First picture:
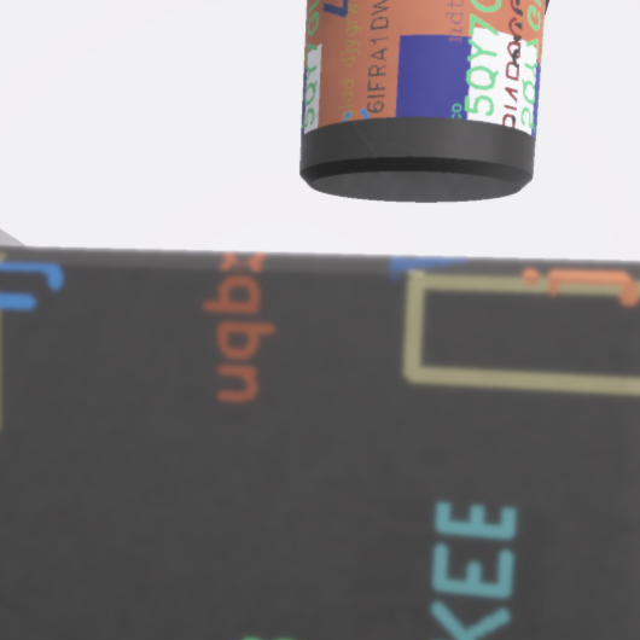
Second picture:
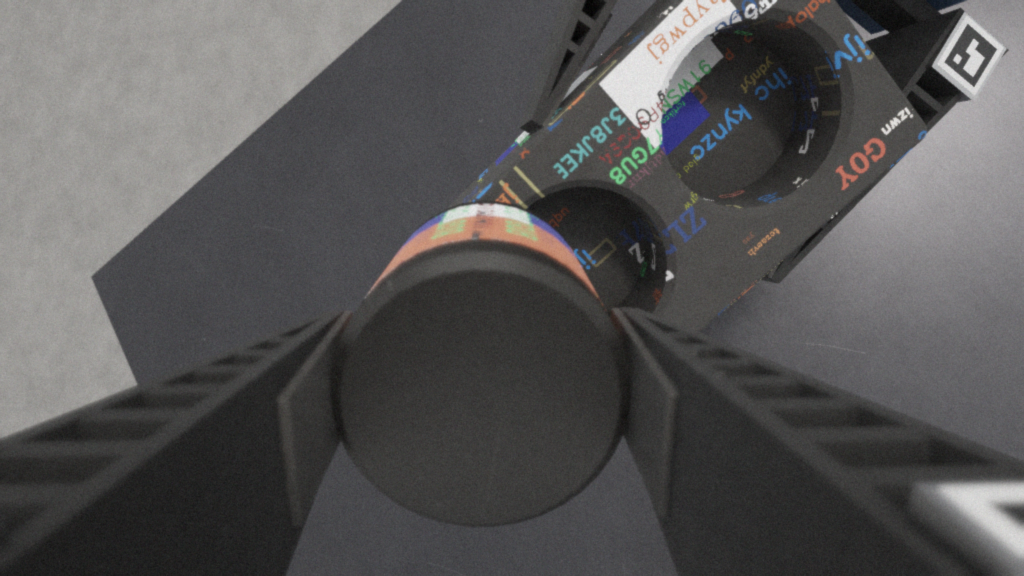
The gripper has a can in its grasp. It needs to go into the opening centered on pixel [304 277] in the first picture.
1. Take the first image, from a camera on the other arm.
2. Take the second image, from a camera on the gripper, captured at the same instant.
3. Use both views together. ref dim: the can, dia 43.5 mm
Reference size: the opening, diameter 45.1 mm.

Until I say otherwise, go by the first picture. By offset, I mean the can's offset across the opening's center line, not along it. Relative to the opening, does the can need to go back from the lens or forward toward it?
Forward toward the lens, 16.1 mm.

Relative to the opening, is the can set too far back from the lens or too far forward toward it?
Too far back from the lens, 16.1 mm.

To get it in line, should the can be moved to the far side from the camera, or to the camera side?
To the camera side, 16.1 mm.

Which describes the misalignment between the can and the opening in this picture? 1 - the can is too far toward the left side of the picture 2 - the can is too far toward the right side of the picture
2

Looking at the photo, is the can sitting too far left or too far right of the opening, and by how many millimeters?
Too far right, 18.8 mm

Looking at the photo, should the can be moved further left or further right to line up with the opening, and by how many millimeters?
Further left, 18.8 mm
